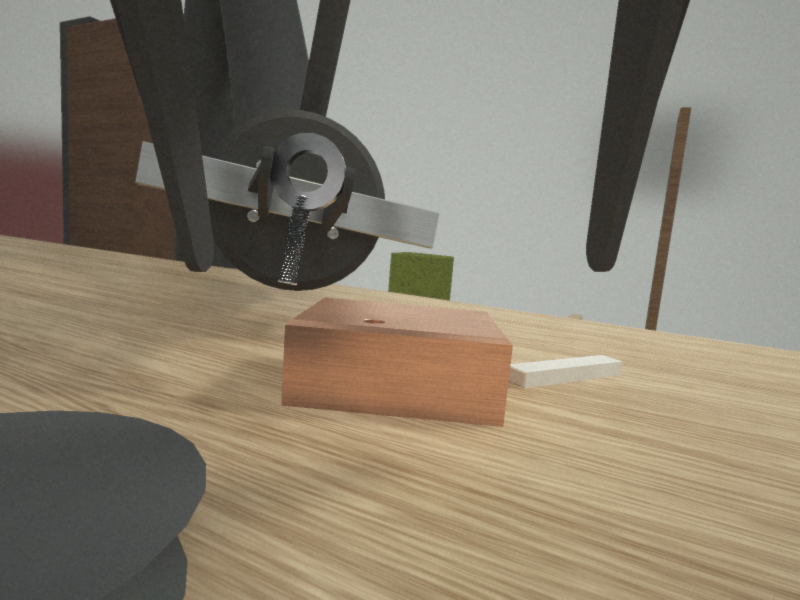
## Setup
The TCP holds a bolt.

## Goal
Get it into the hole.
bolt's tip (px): (287, 283)
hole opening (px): (373, 321)
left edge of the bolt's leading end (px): (277, 281)
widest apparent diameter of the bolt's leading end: 19 px
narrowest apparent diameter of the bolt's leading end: 1 px
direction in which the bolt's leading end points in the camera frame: [-0.19, 0.98, 0.03]
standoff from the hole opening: 9 mm
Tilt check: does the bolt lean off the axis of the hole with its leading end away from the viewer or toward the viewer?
toward
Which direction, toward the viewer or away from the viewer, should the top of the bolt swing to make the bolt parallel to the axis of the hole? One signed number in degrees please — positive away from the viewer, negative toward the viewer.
-5.5
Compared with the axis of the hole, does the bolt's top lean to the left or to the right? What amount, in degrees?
7.3° right
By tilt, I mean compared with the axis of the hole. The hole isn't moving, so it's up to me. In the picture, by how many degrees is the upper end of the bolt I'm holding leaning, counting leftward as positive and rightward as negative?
-7.3°
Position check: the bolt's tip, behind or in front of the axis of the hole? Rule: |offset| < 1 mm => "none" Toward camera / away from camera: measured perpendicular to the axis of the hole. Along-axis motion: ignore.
behind
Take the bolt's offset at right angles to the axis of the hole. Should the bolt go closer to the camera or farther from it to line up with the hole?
Closer
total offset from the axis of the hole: 28 mm
